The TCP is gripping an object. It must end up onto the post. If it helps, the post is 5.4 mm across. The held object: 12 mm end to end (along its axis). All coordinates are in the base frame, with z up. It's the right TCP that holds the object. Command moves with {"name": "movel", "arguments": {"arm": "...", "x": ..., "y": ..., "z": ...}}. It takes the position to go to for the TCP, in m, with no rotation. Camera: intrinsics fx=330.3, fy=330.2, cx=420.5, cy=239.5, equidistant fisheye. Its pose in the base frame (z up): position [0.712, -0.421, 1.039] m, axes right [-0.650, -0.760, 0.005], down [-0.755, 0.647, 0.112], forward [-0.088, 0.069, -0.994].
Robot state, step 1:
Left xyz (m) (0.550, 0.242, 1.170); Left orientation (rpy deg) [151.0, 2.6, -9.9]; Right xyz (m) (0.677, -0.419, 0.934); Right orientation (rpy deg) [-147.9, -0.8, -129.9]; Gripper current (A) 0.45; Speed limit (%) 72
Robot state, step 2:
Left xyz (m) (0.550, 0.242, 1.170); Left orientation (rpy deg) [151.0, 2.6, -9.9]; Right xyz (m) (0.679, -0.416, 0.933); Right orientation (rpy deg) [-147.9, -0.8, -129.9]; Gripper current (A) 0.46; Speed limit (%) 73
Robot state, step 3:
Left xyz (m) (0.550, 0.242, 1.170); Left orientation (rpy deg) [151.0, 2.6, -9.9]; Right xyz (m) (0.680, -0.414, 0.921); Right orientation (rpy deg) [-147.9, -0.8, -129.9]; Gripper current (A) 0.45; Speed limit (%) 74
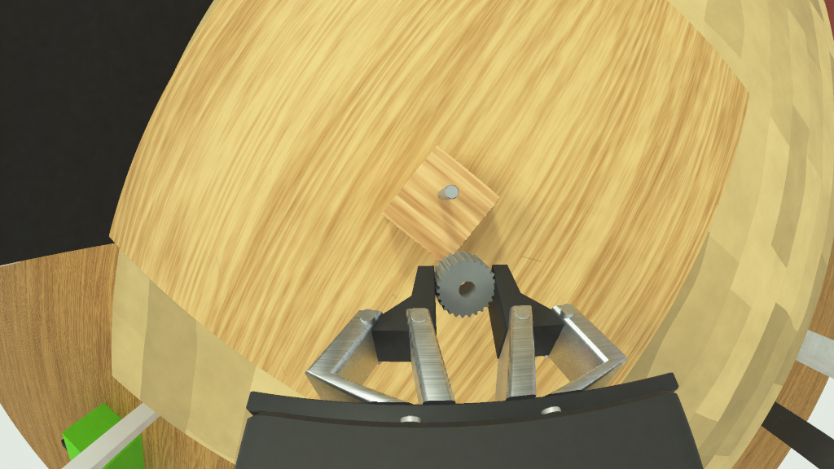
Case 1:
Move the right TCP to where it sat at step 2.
{"name": "movel", "arguments": {"arm": "right", "x": 0.679, "y": -0.416, "z": 0.933}}
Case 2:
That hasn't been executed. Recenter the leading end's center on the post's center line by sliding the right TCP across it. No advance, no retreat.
{"name": "movel", "arguments": {"arm": "right", "x": 0.706, "y": -0.433, "z": 0.921}}
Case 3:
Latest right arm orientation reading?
[-147.9, -0.8, -129.9]
